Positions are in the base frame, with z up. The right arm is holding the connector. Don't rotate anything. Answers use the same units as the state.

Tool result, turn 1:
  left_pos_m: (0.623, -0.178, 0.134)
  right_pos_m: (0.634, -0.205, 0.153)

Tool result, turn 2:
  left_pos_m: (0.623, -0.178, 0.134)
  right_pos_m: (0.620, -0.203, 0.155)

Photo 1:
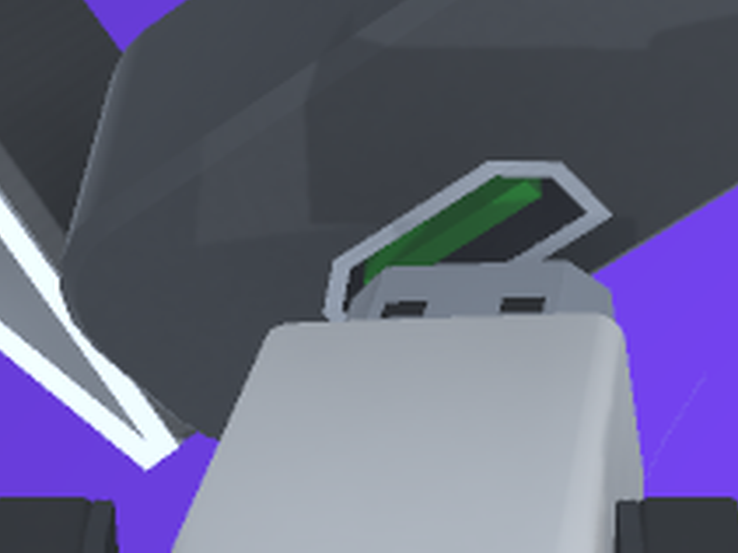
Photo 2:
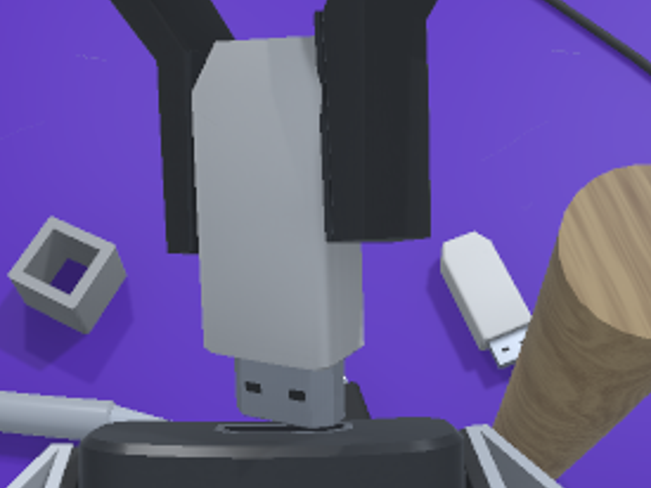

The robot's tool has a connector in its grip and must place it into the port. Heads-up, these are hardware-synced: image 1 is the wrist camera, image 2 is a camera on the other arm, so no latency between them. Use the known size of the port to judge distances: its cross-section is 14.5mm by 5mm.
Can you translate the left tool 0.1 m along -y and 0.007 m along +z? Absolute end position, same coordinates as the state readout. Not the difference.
(0.623, -0.278, 0.141)
